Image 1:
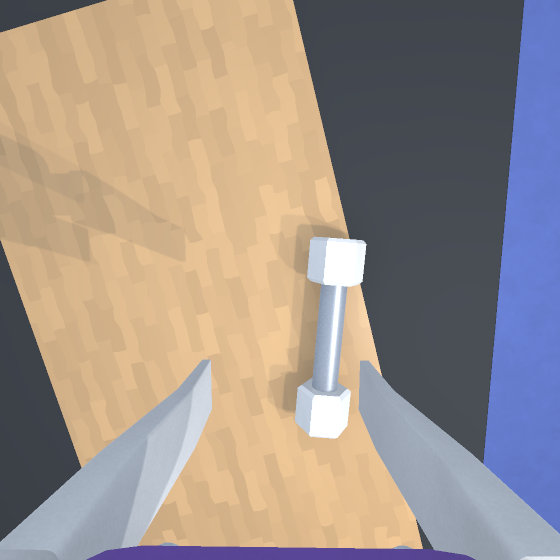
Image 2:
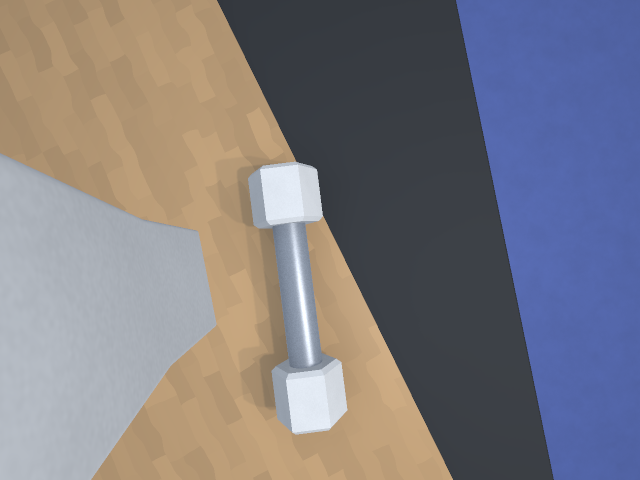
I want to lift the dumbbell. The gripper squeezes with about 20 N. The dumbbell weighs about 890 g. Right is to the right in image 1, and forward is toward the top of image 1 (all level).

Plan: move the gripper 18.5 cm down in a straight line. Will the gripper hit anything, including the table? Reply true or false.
true
